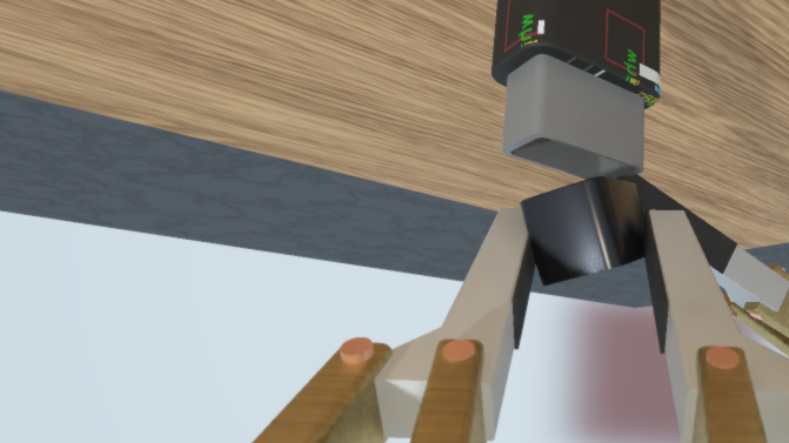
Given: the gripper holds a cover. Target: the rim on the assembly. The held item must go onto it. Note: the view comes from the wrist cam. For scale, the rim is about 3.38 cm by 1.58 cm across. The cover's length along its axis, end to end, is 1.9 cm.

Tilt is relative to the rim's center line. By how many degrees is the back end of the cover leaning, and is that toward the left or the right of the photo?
18°, toward the right.

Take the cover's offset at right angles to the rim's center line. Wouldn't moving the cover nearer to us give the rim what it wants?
Yes

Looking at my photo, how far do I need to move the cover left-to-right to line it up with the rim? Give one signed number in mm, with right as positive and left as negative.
-2 mm

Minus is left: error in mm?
2 mm

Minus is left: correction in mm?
-2 mm

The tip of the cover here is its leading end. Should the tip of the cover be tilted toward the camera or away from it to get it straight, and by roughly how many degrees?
Away from the camera, 11°

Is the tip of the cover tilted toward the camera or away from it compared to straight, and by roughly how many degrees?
Toward the camera, 11°
